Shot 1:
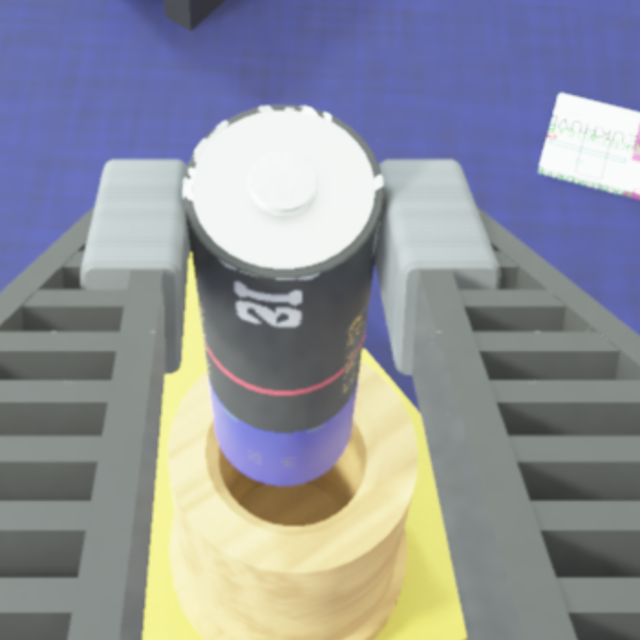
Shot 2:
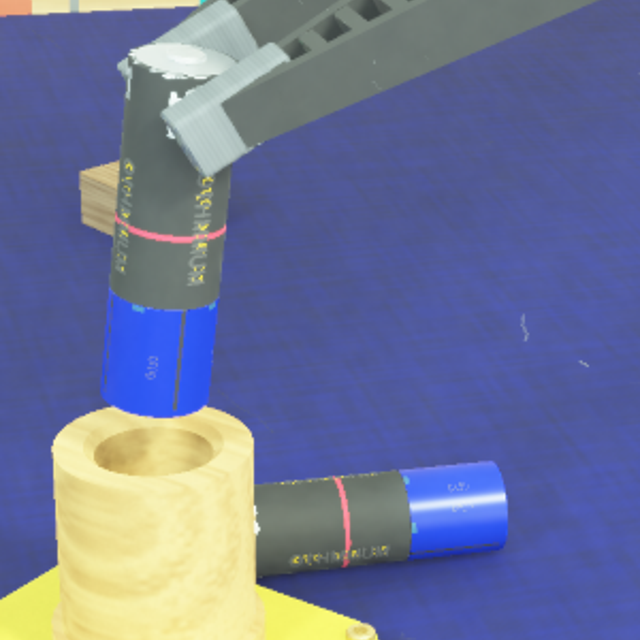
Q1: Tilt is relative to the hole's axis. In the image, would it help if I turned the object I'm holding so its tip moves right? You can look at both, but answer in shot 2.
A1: Yes

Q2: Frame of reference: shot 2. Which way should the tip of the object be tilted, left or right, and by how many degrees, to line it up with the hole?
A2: Right, 6 degrees

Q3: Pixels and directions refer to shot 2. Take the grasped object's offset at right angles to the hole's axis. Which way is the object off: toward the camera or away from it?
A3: Toward the camera, 1.6 mm.

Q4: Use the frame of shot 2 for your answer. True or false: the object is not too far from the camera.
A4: True
